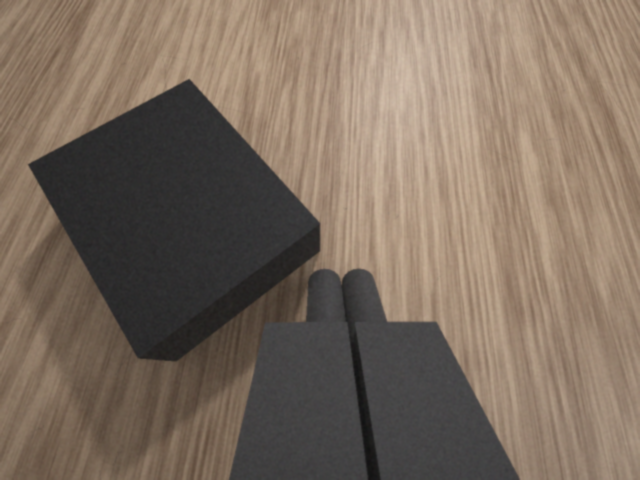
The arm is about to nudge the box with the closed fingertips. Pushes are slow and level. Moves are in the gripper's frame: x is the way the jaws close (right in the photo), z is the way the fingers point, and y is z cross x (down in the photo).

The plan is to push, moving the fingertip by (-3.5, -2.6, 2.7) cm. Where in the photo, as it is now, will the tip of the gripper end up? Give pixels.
(261, 208)

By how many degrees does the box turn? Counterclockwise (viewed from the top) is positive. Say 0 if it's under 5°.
18

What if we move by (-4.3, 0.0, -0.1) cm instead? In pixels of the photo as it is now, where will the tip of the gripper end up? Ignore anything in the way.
(236, 290)
